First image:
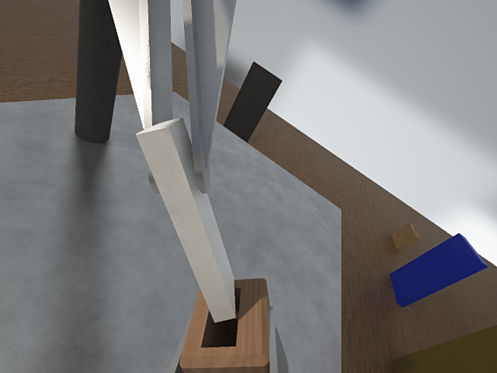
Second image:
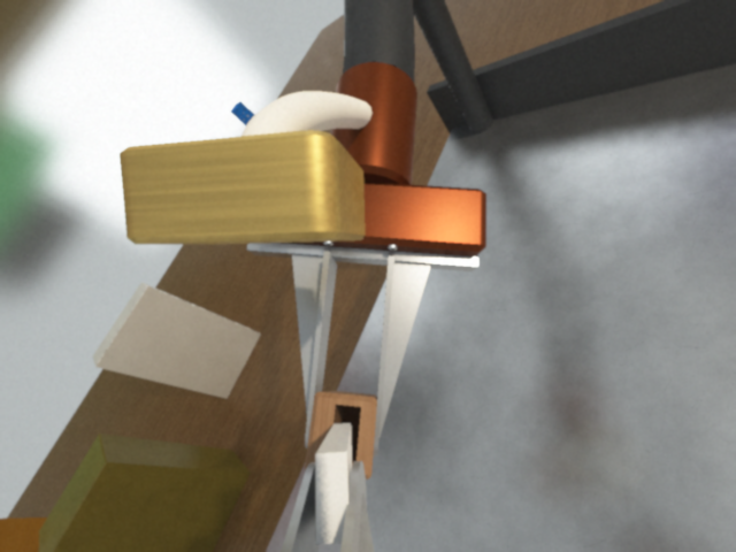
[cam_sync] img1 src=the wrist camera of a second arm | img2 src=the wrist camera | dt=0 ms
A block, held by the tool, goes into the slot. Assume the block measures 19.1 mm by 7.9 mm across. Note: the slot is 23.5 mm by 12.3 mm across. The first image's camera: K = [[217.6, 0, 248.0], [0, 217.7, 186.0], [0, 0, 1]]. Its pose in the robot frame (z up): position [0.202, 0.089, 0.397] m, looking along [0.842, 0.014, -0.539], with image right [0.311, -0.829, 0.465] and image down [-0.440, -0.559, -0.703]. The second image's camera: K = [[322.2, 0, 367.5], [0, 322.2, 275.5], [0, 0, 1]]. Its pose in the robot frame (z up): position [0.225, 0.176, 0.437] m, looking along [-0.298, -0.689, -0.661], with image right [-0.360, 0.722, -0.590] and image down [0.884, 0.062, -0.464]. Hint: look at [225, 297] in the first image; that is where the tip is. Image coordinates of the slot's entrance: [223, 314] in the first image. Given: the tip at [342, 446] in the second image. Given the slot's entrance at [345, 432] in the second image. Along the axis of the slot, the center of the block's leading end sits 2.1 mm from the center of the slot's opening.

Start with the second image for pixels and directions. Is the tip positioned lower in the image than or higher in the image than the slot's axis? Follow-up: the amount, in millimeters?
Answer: Lower, 5 mm
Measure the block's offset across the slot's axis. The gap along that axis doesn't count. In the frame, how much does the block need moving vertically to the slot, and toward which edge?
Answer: 5 mm, toward the top edge
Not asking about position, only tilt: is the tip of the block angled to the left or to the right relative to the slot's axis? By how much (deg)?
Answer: Left, 4°
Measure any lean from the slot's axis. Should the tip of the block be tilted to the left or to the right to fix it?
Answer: The tip should be tilted to the right.
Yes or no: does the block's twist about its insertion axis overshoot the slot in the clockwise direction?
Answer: No
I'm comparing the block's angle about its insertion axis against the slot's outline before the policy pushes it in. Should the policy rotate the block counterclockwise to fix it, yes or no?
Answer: No.
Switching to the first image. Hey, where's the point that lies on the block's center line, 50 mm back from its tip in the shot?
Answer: [186, 189]
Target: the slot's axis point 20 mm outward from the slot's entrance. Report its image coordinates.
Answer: [212, 276]
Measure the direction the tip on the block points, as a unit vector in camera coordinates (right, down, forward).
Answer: [0.20, 0.89, 0.41]
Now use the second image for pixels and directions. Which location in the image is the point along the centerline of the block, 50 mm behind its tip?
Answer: [336, 475]
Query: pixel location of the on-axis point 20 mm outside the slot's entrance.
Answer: [340, 439]
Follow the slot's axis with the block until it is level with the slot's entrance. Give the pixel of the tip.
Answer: [343, 445]
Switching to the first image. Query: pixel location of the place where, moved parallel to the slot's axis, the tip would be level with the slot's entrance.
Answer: [226, 301]
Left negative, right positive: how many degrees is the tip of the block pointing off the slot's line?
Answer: 3°
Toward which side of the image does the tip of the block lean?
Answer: Right
